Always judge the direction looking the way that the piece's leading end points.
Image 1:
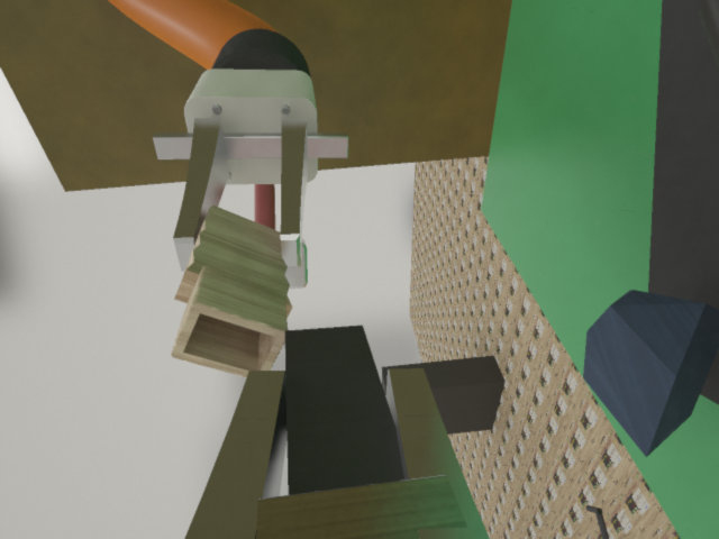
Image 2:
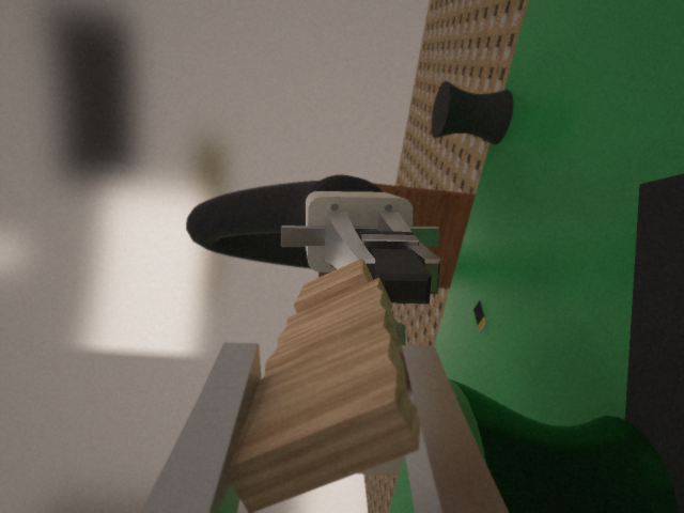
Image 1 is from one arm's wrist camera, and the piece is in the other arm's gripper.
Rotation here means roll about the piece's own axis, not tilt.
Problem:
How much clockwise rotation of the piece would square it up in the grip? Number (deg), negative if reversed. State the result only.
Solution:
27
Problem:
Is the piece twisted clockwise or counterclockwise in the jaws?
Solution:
Counterclockwise
